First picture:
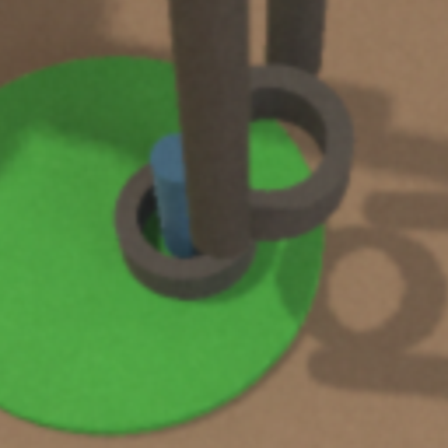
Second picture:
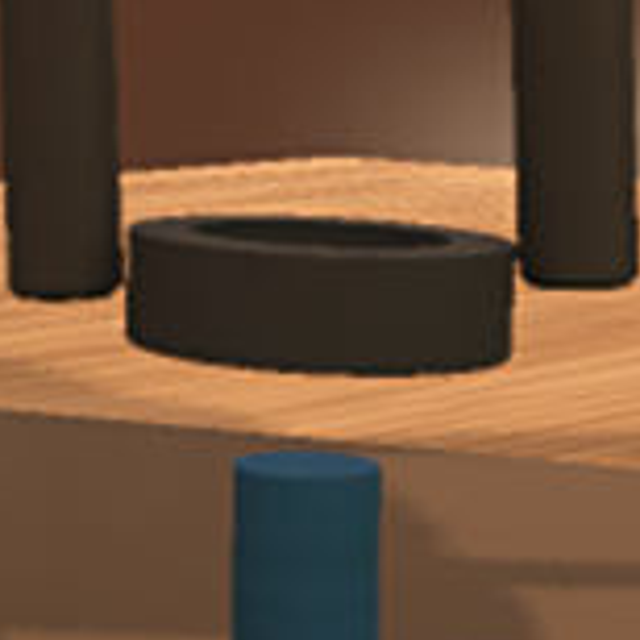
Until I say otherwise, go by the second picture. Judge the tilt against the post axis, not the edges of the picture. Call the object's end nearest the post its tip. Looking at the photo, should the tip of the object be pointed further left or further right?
It should be pointed further right.
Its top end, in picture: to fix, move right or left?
left
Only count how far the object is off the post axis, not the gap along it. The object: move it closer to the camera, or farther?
Closer
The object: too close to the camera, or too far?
Too far
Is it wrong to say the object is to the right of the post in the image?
No
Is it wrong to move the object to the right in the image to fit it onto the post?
Yes
